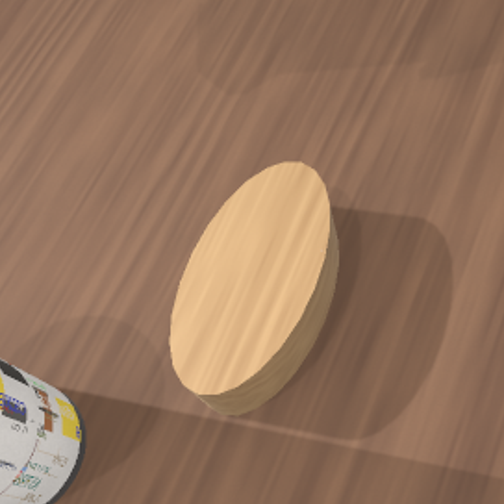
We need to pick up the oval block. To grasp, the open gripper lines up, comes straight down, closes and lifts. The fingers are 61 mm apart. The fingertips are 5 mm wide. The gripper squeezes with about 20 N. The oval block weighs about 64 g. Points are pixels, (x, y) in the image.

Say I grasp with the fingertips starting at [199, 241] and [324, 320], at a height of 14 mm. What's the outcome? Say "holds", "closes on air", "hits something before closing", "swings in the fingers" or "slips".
holds
